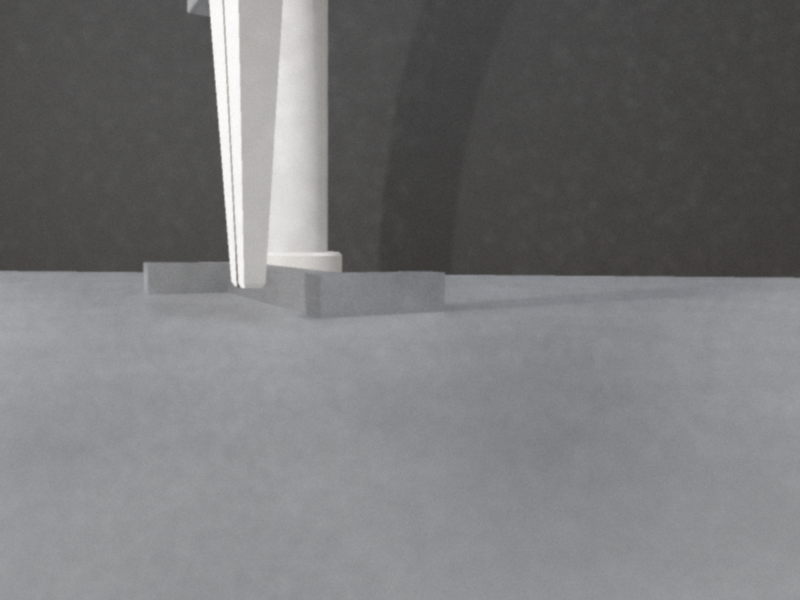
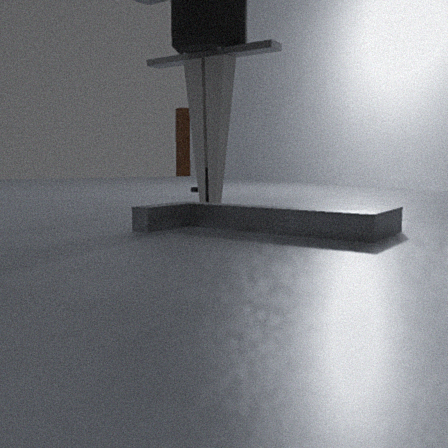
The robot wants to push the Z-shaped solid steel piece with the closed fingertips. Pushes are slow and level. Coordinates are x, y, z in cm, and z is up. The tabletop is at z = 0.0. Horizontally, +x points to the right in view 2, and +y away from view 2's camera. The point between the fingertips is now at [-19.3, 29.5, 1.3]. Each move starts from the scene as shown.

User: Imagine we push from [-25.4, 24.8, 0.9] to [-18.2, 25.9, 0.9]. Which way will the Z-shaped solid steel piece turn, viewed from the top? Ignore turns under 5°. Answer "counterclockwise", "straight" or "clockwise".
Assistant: clockwise

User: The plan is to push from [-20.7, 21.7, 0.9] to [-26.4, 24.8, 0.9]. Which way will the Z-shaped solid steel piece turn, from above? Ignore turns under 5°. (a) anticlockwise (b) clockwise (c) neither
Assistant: b

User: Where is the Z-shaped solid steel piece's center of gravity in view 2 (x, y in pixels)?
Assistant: [266, 219]
